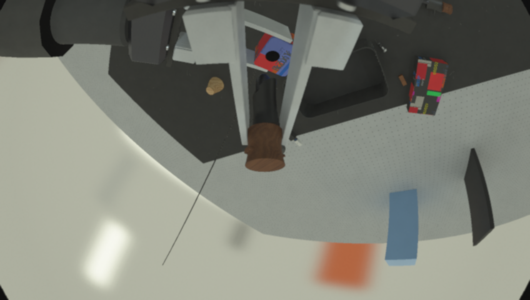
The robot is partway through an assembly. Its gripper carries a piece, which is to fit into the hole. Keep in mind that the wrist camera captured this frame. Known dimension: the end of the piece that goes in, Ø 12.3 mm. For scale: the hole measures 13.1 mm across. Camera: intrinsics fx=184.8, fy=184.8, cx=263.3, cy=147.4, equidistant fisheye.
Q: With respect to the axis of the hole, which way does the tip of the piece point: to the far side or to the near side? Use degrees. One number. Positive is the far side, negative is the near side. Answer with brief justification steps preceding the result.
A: Tip at (263, 76)
50 mm back along its center line: (264, 130)
If it were straight, that would be at (262, 131)
The difference has a component of 0.8 px to the near side
At about 0.76 px/mm, that's 0.8 / 0.76 = 1.1 mm
Its back end leans asin(1.1 / 50) = 1° that way, so its tip points to the far side
Answer: +1
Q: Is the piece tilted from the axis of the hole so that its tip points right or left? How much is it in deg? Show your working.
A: Tip at (263, 76)
50 mm back along its center line: (264, 130)
If it were straight, that would be at (262, 131)
The difference has a component of 1.9 px right
At about 1.55 px/mm, that's 1.9 / 1.55 = 1.2 mm
Its back end leans asin(1.2 / 50) = 1° that way, so its tip points left
Answer: 1 degree left
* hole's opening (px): (272, 56)
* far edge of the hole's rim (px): (272, 61)
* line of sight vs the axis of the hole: 38 degrees
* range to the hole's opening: 17.1 cm
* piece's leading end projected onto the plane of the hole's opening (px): (264, 56)
